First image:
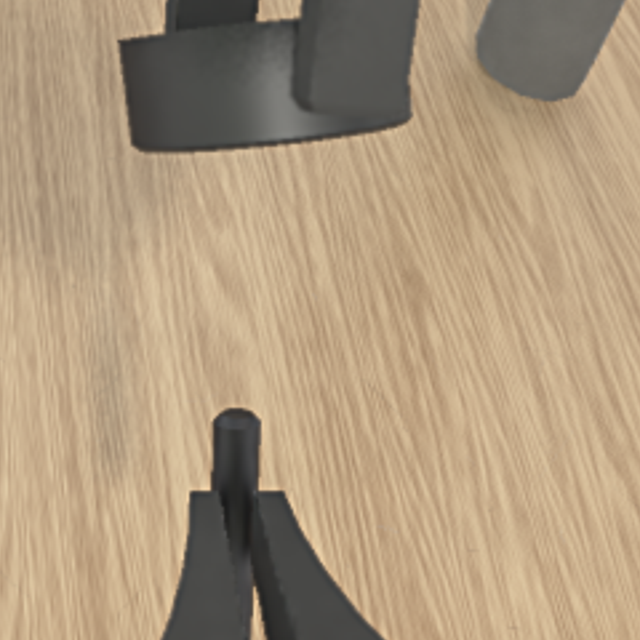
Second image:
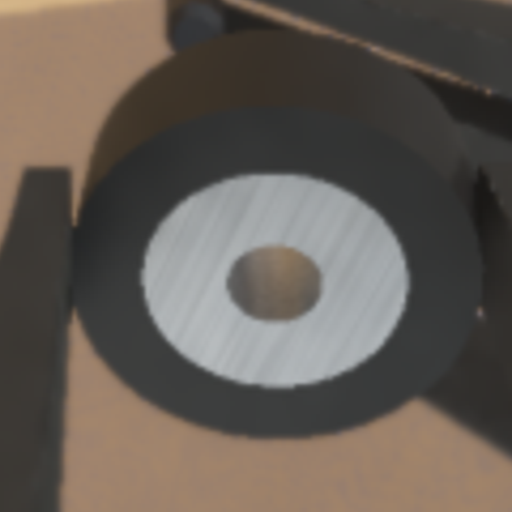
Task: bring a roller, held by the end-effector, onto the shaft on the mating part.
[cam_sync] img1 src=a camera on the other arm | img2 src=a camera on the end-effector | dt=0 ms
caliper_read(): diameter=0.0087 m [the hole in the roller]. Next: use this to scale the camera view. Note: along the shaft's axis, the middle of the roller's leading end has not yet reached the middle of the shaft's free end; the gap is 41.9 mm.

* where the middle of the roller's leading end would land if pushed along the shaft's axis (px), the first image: (262, 432)
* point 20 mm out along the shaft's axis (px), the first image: (241, 281)
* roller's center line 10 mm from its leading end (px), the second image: (276, 254)
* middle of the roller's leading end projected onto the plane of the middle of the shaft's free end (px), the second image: (265, 35)
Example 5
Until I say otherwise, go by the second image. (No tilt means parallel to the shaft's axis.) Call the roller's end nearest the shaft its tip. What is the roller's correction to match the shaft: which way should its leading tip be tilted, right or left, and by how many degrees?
Left, 4 degrees
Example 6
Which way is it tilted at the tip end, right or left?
right
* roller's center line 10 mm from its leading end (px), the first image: (263, 59)
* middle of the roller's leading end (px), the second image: (279, 195)
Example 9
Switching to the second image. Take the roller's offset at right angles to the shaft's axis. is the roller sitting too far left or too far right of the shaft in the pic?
too far right
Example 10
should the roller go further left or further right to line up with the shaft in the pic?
further left
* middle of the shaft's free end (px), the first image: (237, 413)
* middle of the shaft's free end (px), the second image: (193, 35)
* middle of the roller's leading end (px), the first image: (272, 133)
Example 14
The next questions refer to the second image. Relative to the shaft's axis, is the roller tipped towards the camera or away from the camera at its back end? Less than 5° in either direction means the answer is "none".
away
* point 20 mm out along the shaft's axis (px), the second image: (193, 103)
